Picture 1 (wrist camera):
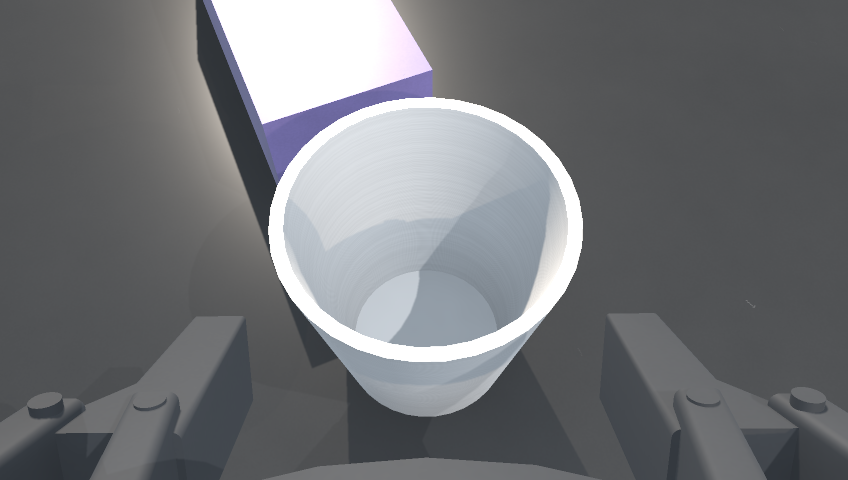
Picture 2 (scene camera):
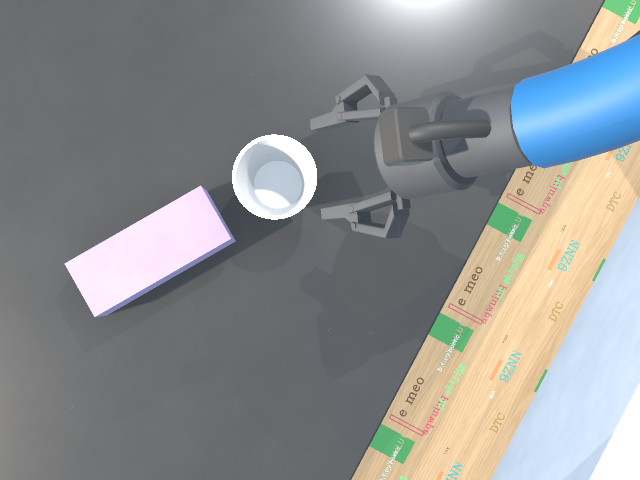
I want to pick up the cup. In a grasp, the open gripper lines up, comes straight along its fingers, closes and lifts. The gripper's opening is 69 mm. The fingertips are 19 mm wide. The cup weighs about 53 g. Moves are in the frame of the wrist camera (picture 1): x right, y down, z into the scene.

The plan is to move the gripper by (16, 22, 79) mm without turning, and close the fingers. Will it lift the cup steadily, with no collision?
No.

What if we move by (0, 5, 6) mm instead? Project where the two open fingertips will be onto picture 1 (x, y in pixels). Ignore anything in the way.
(256, 382) and (595, 380)

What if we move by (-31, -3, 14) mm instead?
(121, 335) and (442, 333)

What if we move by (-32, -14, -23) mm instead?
(19, 295) and (441, 292)

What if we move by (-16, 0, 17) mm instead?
(194, 347) and (509, 345)
